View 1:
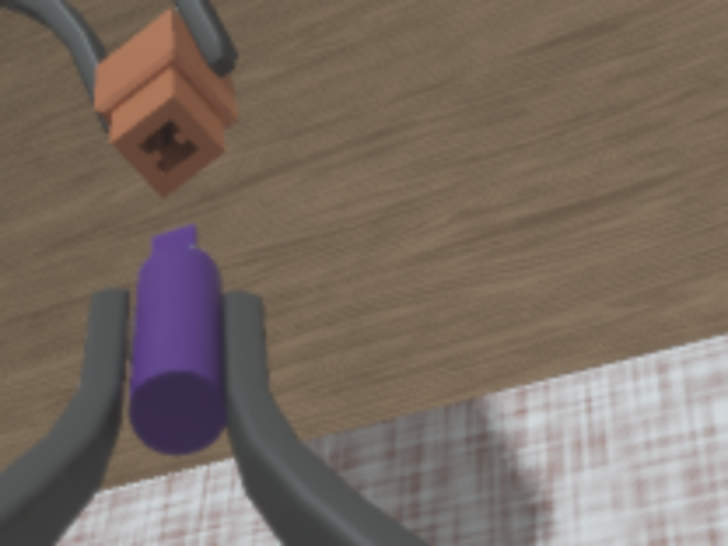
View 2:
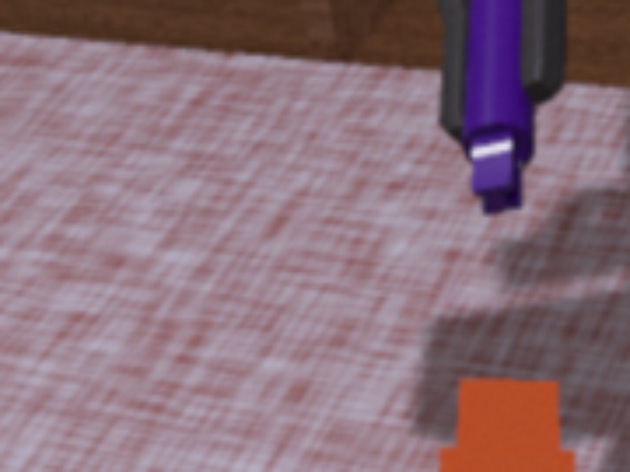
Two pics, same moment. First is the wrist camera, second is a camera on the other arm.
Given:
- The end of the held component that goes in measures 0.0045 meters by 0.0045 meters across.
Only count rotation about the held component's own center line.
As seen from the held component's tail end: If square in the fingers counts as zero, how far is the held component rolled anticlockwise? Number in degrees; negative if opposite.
21

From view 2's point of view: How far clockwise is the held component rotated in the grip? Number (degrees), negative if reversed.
21
